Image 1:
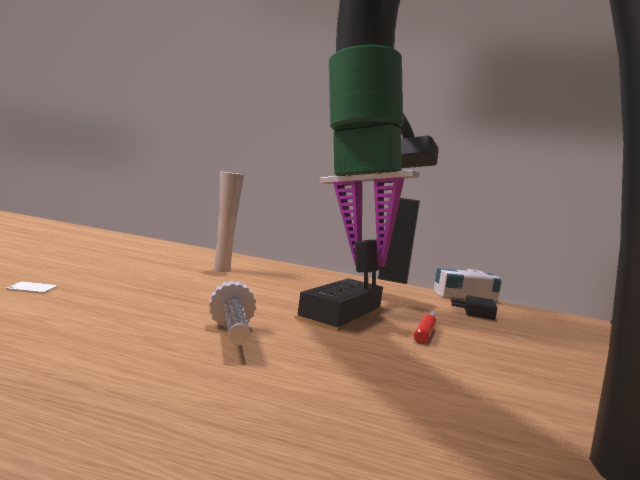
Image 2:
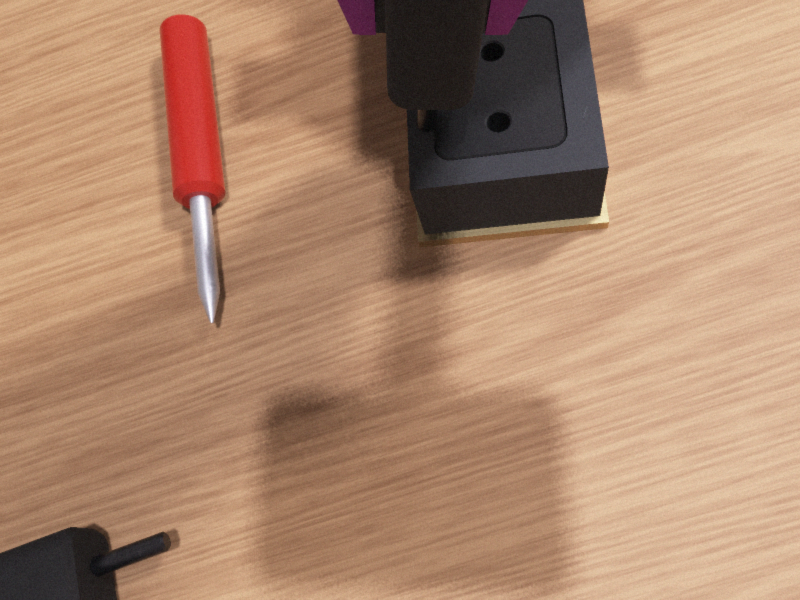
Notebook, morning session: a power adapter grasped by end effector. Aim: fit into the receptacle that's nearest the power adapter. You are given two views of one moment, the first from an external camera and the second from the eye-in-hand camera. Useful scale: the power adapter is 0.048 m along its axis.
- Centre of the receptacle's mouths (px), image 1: (356, 285)
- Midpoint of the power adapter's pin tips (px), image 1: (370, 287)
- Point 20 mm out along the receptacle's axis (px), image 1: (359, 266)
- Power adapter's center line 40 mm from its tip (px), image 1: (369, 248)
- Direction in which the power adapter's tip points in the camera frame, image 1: [0.03, 1.00, 0.03]
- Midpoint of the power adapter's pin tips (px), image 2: (426, 89)
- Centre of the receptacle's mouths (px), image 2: (494, 85)
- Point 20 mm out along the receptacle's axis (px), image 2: (489, 22)
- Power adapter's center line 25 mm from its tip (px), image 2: (430, 8)
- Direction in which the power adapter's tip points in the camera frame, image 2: [0.00, 0.35, 0.94]
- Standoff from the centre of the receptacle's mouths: 0.0015 m
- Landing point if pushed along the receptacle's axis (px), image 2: (427, 93)
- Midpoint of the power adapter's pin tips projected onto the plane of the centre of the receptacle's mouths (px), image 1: (370, 288)

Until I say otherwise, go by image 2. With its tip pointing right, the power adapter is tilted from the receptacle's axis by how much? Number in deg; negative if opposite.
-10

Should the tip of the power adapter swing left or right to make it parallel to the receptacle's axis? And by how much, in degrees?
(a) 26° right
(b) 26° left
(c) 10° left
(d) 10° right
d

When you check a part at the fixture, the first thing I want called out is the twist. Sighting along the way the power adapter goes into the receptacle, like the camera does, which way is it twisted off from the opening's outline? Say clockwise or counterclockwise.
clockwise

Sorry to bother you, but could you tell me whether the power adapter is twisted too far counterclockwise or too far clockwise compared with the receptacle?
Clockwise

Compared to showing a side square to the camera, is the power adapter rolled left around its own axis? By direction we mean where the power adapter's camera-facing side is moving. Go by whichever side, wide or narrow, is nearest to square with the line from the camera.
No

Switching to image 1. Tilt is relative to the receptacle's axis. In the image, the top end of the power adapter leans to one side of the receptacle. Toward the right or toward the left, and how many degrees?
Toward the left, 9°

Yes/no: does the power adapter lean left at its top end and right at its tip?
yes
